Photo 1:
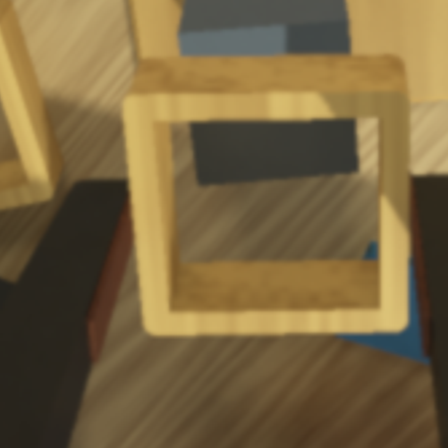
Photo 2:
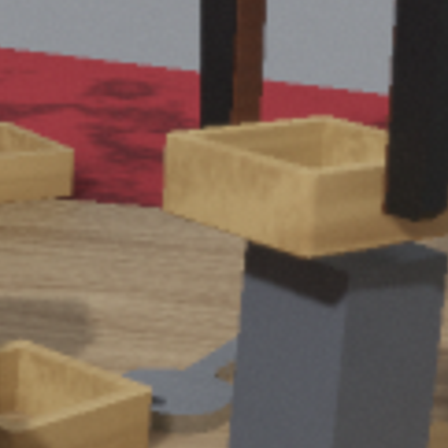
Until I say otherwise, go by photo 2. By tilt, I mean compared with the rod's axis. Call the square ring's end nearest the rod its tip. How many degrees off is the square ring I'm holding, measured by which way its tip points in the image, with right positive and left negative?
2°

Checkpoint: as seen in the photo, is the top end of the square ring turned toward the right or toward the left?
left

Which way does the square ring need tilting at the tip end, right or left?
Left

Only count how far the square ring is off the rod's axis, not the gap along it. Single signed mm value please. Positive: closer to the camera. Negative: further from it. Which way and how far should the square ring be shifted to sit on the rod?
-5.1

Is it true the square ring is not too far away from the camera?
Yes

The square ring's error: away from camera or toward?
Toward the camera.

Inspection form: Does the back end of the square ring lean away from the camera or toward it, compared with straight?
The back end leans 2° away from the camera.

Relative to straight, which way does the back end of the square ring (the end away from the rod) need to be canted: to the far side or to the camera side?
Camera side

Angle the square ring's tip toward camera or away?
away

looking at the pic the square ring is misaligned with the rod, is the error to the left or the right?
to the left
